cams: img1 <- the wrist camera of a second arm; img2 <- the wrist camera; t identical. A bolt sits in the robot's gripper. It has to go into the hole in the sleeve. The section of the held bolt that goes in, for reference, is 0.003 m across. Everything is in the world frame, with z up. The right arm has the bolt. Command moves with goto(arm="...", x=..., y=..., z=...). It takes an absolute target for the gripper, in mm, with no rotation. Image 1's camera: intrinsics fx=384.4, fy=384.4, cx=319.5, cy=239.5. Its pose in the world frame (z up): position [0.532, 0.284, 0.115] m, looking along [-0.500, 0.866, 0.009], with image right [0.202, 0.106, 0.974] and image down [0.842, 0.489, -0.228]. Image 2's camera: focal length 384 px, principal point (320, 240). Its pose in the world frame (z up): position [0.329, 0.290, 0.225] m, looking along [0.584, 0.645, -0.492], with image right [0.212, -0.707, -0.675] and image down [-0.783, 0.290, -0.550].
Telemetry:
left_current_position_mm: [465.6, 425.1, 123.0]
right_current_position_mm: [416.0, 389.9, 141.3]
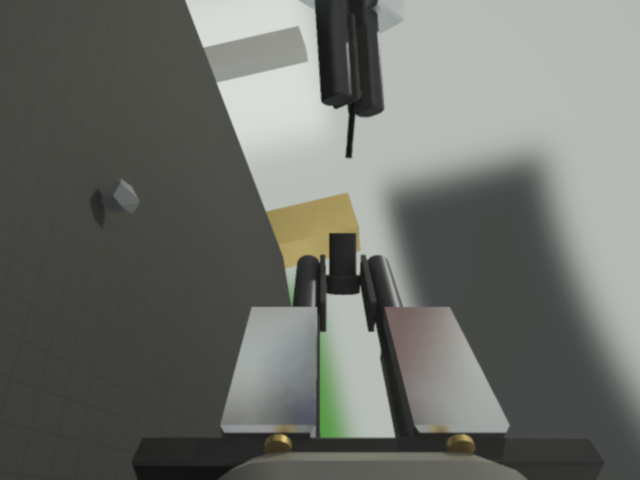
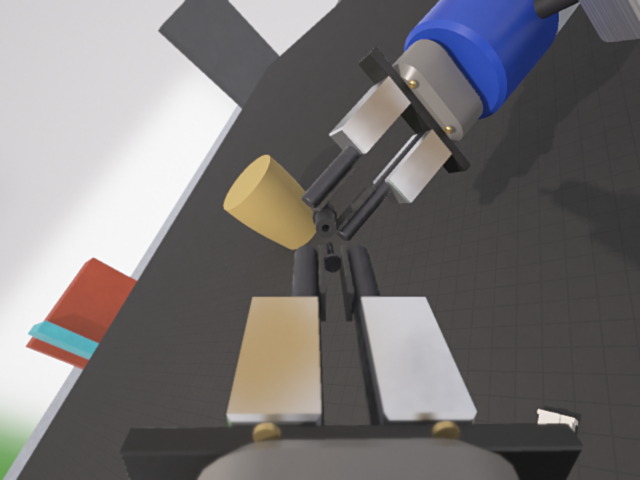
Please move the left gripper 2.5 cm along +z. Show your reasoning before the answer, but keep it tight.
Now at [465.6, 425.1, 123.0]
Move by [0.0, 0.0, 25.0]
x: 465.6 + 0.0 = 465.6
y: 425.1 + 0.0 = 425.1
z: 123.0 + 25.0 = 148.0
So: goto(arm="left", x=465.6, y=425.1, z=148.0)
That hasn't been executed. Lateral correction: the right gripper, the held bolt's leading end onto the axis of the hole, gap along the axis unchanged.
goto(arm="right", x=414.3, y=391.8, z=139.2)
